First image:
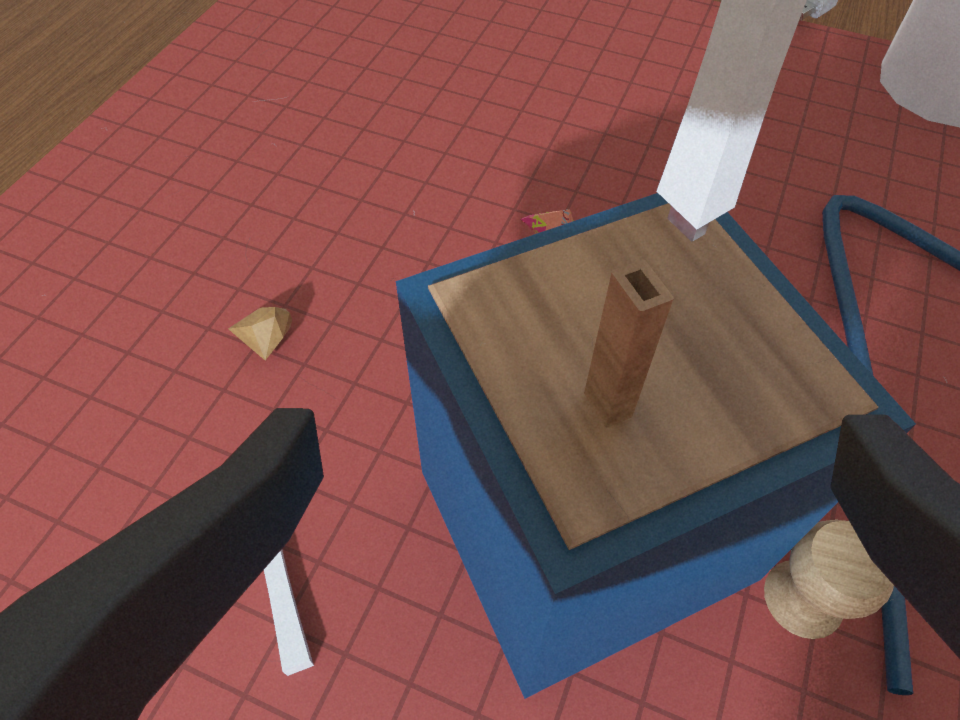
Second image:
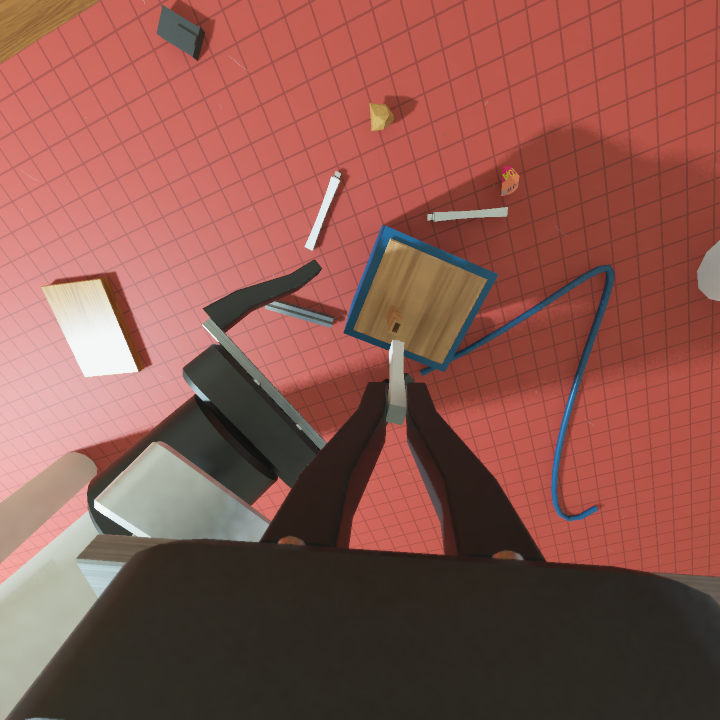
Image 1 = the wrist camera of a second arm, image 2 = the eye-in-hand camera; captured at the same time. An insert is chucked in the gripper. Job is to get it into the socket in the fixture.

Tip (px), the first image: [685, 227]
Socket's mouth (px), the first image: [642, 284]
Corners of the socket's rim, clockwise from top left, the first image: [624, 274], [640, 269], [660, 294], [643, 300]
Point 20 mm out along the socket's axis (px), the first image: [669, 188]
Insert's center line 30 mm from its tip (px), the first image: [752, 33]
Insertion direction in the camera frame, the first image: [-0.01, 0.56, 0.83]
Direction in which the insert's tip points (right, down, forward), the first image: [0.01, 0.50, 0.87]
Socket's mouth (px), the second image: [396, 327]
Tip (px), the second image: [396, 343]
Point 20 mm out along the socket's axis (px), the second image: [398, 338]
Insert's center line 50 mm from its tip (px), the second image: [396, 389]
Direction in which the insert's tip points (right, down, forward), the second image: [0.10, -0.42, 0.90]
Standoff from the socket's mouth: 16.2 mm
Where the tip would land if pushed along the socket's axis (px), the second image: [394, 334]
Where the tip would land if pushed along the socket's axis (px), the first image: [661, 301]

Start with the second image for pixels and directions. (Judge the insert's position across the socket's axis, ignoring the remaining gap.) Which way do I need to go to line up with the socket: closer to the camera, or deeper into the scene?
Closer to the camera.

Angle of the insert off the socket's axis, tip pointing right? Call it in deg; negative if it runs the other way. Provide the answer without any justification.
4

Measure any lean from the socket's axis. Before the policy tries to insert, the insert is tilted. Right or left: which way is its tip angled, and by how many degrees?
Right, 4 degrees

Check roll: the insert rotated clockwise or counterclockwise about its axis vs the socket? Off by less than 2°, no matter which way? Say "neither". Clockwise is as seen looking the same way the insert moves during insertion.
Counterclockwise

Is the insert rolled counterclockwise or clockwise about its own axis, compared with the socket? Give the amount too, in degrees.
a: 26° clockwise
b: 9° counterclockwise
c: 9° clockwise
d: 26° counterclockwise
b

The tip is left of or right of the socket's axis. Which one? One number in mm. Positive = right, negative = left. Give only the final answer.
-1.6

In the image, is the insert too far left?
Yes

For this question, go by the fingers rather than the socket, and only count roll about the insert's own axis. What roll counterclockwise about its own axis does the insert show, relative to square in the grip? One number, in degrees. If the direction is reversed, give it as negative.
-14

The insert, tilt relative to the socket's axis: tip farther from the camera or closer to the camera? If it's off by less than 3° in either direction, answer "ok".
ok

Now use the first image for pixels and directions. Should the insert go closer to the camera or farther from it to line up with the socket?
Farther

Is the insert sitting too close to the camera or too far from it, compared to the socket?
Too close
